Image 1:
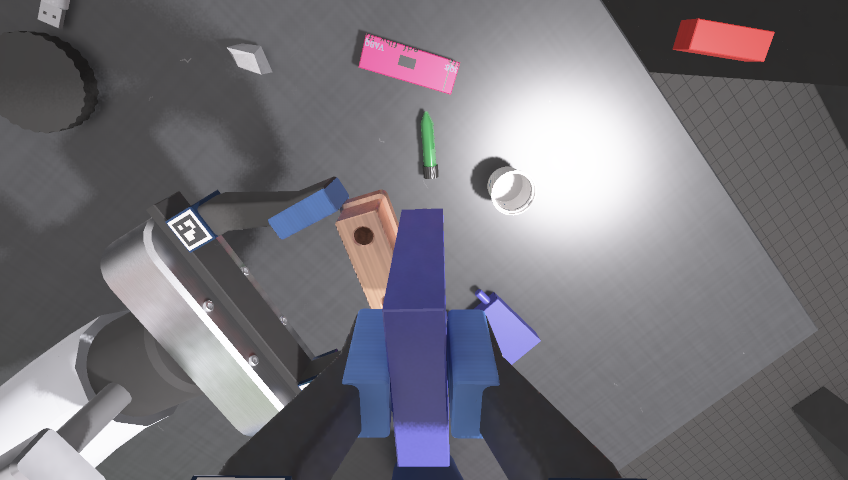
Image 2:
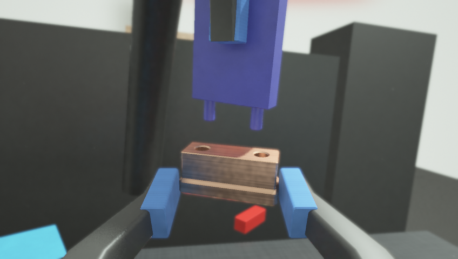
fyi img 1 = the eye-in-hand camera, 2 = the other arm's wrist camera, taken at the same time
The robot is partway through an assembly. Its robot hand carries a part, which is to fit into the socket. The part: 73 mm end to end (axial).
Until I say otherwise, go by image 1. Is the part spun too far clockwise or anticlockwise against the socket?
clockwise
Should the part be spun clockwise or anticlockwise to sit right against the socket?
anticlockwise
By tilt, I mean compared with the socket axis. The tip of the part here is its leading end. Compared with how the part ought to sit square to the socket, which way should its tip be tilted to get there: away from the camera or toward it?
Away from the camera
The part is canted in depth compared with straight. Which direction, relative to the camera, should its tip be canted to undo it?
Away from the camera
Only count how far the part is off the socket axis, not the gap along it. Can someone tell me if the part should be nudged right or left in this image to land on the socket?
It should be nudged left.
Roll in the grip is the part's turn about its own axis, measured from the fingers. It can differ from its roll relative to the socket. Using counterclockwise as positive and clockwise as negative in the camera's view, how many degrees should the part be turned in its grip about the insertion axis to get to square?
-3.2°
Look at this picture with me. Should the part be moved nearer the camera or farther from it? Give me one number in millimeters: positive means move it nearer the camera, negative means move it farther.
-15 mm
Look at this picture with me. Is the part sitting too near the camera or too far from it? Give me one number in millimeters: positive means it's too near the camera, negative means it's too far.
+15 mm
